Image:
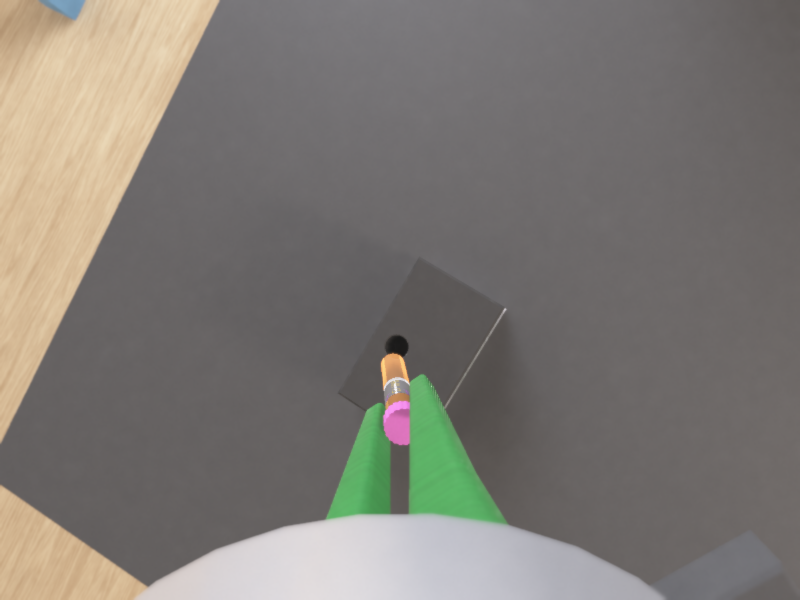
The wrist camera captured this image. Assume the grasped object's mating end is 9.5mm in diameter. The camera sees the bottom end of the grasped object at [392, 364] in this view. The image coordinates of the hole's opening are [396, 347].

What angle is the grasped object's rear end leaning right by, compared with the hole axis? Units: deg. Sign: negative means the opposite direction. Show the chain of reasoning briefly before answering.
Tip at [392, 364]
50 mm back along its center line: [402, 416]
If it were straight, that would be at [364, 375]
The difference has a component of 36.1 px right
At about 3.14 px/mm, that's 36.1 / 3.14 = 11.5 mm
Its rear end leans asin(11.5 / 50) = 13° that way, so its tip points left
Final answer: 13
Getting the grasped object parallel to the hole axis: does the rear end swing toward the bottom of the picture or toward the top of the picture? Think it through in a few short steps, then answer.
Tip at [392, 364]
50 mm back along its center line: [402, 416]
If it were straight, that would be at [364, 375]
The difference has a component of 41.1 px toward the bottom of the picture
At about 3.22 px/mm, that's 41.1 / 3.22 = 12.8 mm
Its rear end leans asin(12.8 / 50) = 15° that way, so its tip points toward the top of the picture
Final answer: up
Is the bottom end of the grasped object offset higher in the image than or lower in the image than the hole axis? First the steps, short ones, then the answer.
Tip at [392, 364], hole at [396, 347]
Gap along the axis ≈ 31.3 mm
Pushed straight in, it lands at [404, 359]
Its miss has a component of 12.1 px toward the bottom of the picture
Scale that way ≈ 2.17 px/mm
Offset = 12.1 / 2.17 = 5.6 mm
Final answer: lower
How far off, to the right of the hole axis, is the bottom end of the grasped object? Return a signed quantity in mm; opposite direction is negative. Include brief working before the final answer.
Tip at [392, 364], hole at [396, 347]
Gap along the axis ≈ 31.3 mm
Pushed straight in, it lands at [404, 359]
Its miss has a component of 8.3 px right
Scale that way ≈ 2.13 px/mm
Offset = 8.3 / 2.13 = 3.9 mm
Final answer: 3.9
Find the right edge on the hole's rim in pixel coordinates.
[408, 347]
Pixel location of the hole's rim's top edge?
[396, 335]
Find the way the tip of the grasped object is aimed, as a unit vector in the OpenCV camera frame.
[-0.07, -0.21, 0.97]
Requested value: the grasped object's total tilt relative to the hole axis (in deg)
20°
